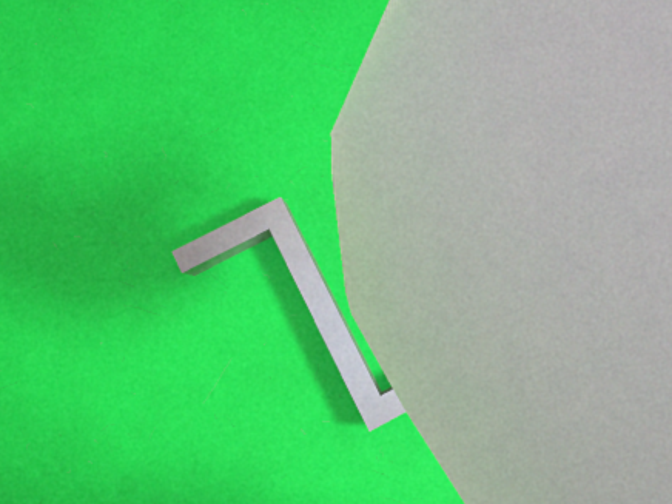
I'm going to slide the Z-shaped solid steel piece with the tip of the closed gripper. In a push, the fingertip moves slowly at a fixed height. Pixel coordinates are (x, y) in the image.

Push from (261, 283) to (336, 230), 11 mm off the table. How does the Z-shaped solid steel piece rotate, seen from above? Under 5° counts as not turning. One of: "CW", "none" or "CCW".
CW
